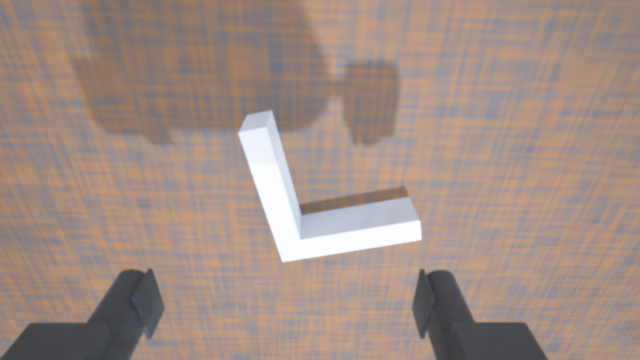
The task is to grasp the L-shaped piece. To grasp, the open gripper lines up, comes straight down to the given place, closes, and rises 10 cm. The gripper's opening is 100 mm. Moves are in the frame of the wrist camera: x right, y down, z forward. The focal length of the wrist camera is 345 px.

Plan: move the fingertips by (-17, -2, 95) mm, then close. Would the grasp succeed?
No
